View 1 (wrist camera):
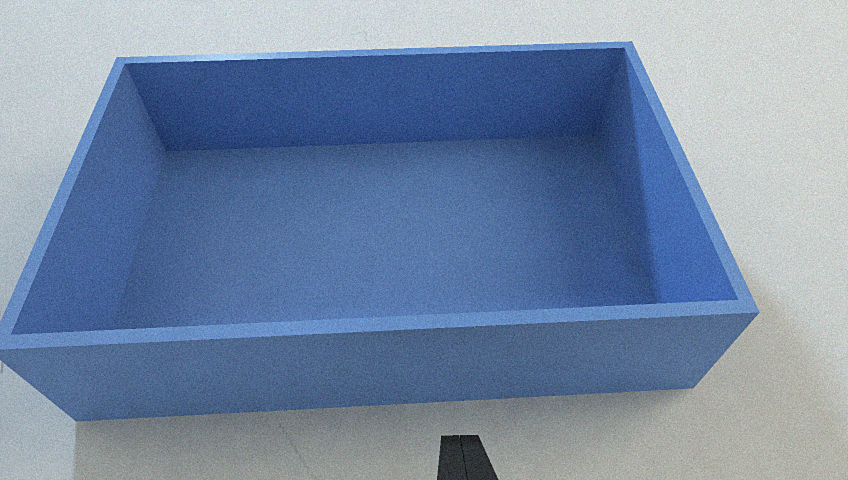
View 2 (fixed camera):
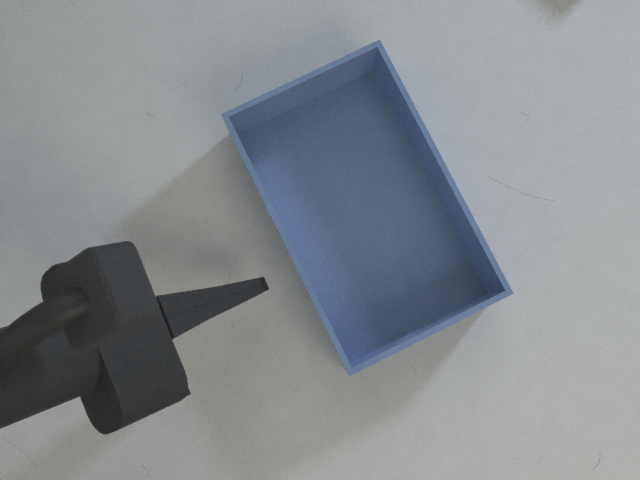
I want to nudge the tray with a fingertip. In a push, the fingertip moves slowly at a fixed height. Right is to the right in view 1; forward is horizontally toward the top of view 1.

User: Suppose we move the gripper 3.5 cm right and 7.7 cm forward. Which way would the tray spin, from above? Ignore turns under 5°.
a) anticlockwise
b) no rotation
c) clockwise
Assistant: a
